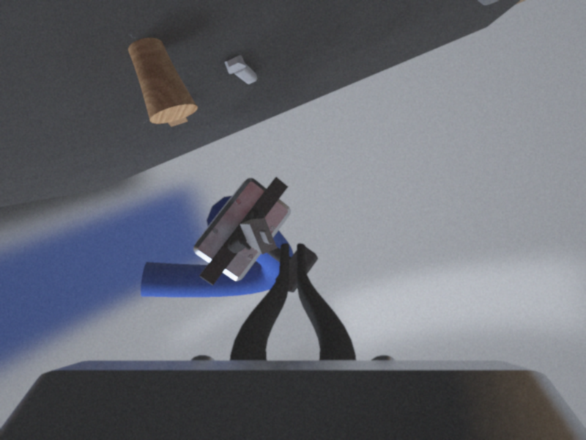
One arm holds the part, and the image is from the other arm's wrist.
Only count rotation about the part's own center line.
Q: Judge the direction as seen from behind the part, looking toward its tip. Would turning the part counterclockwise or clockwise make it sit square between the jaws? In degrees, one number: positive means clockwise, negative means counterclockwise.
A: 30
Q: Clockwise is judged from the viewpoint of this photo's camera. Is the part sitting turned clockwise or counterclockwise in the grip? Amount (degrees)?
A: clockwise, 30 degrees
